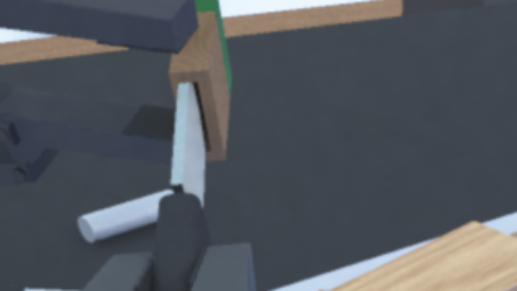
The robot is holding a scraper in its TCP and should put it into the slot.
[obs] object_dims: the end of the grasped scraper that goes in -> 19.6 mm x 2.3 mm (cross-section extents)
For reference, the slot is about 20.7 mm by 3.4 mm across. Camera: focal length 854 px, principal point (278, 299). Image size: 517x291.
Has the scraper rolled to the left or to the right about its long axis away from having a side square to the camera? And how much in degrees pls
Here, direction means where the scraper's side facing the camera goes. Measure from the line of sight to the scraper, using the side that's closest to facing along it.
Left, 14°
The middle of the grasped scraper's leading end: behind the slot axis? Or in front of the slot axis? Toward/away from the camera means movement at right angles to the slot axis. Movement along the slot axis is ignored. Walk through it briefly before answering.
Leading end at (193, 97), slot at (198, 118)
Gap along the axis ≈ 0.9 mm
Pushed straight in, it lands at (193, 95)
Its miss has a component of 22.1 px toward the viewer
Scale that way ≈ 3.43 px/mm
Offset = 22.1 / 3.43 = 6.4 mm
Answer: In front
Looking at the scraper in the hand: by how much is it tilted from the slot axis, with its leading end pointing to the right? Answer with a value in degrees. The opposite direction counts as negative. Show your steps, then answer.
Leading end at (193, 97)
50 mm back along its center line: (185, 251)
If it were straight, that would be at (173, 248)
The difference has a component of 11.5 px to the right
At about 5.09 px/mm, that's 11.5 / 5.09 = 2.3 mm
Its rear end leans asin(2.3 / 50) = 3° that way, so its leading end points to the left
Answer: -3
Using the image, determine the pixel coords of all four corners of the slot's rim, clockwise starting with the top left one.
(183, 83), (198, 81), (211, 151), (198, 152)
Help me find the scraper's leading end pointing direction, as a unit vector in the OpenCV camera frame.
[-0.03, -0.76, 0.65]
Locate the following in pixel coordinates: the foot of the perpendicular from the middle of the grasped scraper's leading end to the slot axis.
(198, 120)
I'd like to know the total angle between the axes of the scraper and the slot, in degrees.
3°
